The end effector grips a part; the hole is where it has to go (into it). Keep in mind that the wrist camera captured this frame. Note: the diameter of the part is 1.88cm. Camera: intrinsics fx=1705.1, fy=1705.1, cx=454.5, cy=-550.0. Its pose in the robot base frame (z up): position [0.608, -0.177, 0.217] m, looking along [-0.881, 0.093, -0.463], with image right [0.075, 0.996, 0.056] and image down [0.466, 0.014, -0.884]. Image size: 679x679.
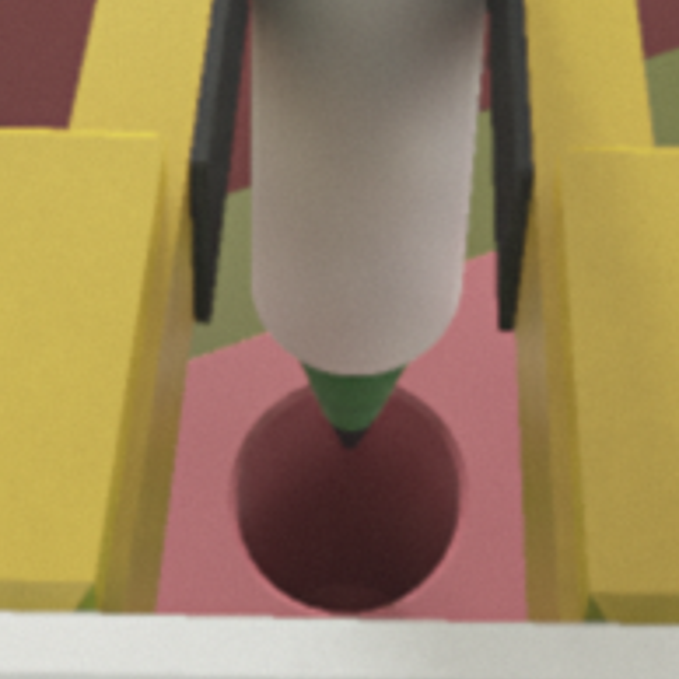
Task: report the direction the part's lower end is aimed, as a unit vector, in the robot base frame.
[0.00, 0.00, -1.00]

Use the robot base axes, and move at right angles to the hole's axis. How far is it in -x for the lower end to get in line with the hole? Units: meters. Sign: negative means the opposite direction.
-0.0040

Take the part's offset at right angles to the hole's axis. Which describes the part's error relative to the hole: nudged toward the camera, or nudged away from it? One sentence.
It's nudged away from the camera.

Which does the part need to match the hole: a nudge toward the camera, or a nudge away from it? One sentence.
It needs a nudge toward the camera.

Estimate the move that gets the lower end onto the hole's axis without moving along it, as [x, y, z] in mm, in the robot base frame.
[4.0, -0.1, 0.0]
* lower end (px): (349,440)
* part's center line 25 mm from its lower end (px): (357,268)
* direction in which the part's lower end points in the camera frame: [-0.06, 0.88, 0.46]
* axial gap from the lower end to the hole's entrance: 0.0012 m
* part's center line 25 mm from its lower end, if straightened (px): (357,268)
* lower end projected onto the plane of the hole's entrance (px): (349,447)
